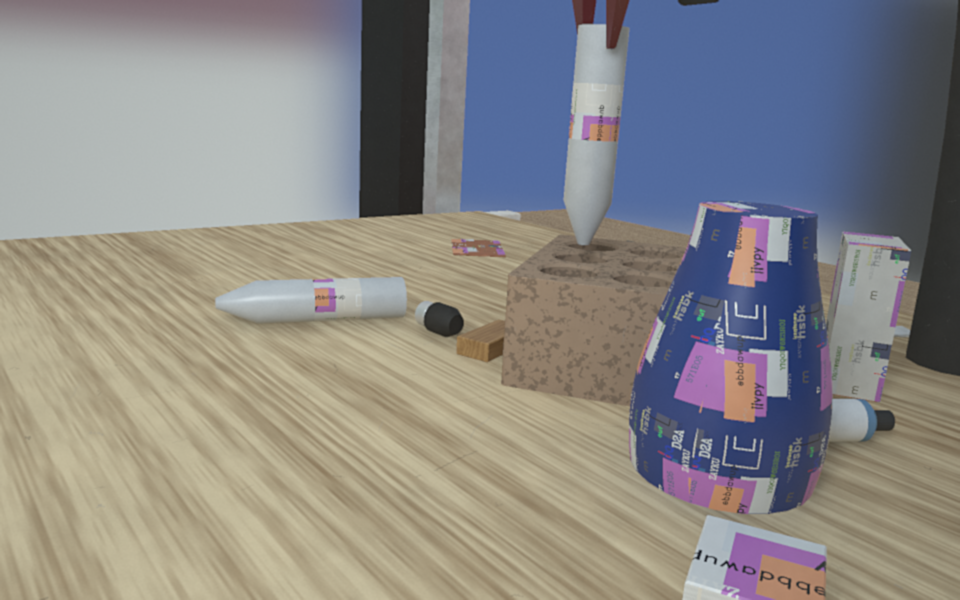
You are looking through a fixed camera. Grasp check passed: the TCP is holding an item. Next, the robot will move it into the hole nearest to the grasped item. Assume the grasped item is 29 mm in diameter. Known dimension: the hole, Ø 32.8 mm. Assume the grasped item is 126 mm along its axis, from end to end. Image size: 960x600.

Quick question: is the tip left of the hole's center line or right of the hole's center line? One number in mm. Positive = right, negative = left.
0.6
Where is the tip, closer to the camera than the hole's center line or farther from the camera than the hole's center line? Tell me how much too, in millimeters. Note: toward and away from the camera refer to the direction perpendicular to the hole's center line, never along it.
Hard to tell from this view: somewhere between 10.0 mm closer and 4.0 mm farther. A closer look or another angle would help.
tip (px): [583, 243]
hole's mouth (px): [581, 256]
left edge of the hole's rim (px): [554, 254]
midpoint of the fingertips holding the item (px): [597, 51]
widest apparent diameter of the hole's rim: 53 px
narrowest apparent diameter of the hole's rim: 10 px
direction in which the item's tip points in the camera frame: [-0.06, 0.96, 0.26]
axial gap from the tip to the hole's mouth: 8.3 mm
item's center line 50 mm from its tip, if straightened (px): [591, 161]
